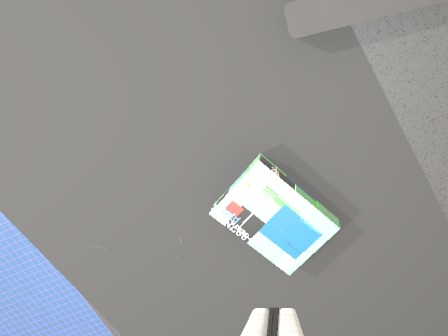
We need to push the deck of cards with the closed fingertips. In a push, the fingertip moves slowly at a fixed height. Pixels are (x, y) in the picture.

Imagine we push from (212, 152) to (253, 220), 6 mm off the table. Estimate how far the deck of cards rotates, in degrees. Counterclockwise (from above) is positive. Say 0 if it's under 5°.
20
